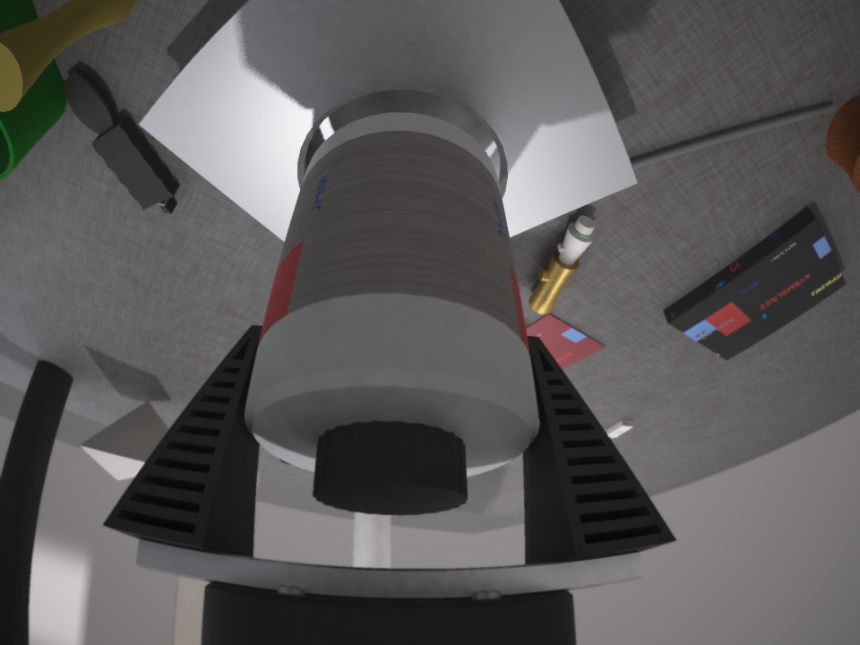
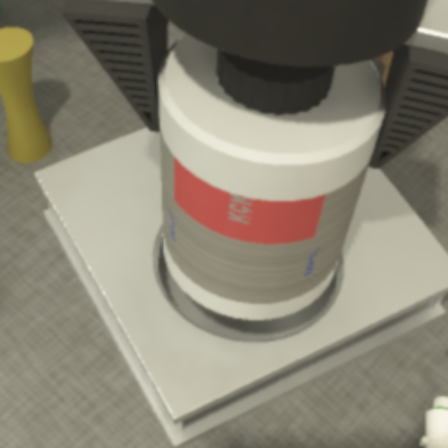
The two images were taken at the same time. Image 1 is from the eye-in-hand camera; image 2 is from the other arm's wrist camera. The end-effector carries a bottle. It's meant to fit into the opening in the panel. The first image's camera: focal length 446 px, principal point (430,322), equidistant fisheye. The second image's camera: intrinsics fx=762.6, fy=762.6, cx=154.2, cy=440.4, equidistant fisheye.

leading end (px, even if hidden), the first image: (401,194)
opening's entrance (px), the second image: (249,257)
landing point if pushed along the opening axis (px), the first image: (401,182)
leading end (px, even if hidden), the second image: (250,247)
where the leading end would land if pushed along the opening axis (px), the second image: (249,257)
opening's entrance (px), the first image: (401,182)
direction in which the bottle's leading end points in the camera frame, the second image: [0.03, 0.35, 0.94]
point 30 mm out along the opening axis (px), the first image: (398,242)
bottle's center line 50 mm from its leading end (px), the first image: (395,314)
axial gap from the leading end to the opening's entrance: 7 mm
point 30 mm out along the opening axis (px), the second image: (255,209)
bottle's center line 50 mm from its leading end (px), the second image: (263,158)
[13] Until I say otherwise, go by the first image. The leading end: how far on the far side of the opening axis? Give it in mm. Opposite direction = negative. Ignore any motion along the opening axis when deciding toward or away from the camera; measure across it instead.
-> 0
